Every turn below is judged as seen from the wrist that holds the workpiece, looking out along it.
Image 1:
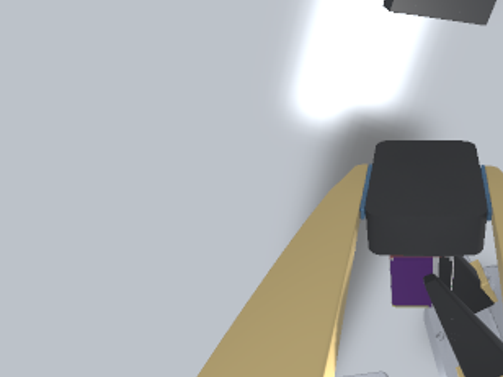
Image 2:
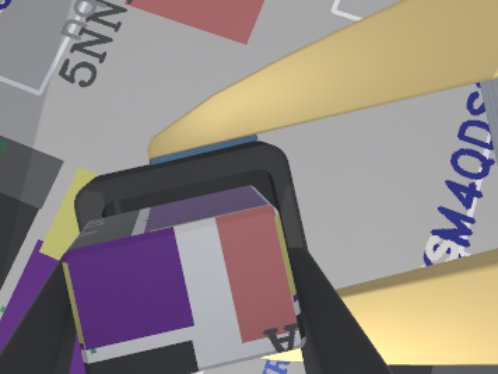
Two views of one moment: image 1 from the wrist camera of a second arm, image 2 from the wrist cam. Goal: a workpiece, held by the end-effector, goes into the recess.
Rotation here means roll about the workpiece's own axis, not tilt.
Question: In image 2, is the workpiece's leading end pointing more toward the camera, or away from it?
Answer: Away
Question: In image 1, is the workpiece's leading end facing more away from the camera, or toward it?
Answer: Toward
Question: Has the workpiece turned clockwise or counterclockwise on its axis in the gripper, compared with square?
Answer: Counterclockwise
